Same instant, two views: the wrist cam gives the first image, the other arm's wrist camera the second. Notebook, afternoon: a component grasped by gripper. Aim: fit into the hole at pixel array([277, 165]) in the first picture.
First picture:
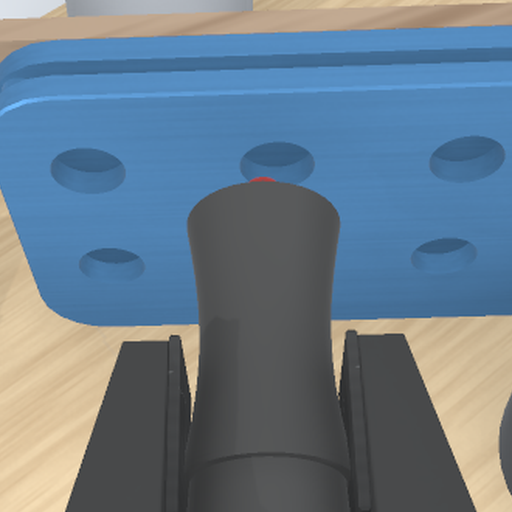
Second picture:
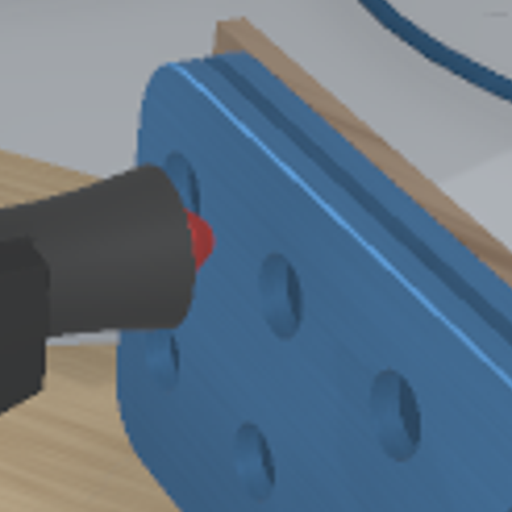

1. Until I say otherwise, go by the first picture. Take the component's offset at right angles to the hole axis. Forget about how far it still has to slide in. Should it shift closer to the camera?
No
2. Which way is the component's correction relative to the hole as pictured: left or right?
Right
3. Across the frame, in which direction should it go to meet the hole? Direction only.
right
